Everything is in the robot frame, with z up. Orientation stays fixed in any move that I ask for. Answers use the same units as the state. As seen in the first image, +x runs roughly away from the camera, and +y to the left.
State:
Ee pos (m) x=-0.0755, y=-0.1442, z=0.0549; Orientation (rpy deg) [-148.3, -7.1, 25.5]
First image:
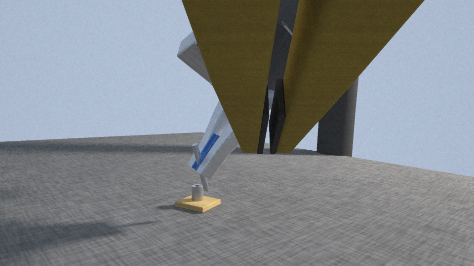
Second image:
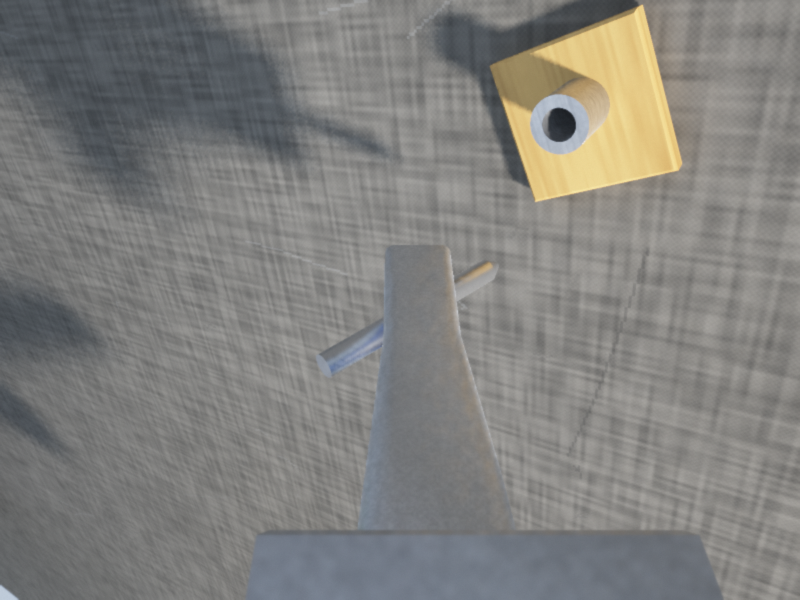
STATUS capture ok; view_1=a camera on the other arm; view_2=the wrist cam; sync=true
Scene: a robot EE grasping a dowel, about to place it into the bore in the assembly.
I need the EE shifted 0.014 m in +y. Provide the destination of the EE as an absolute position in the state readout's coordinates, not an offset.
x=-0.0755, y=-0.1302, z=0.0549
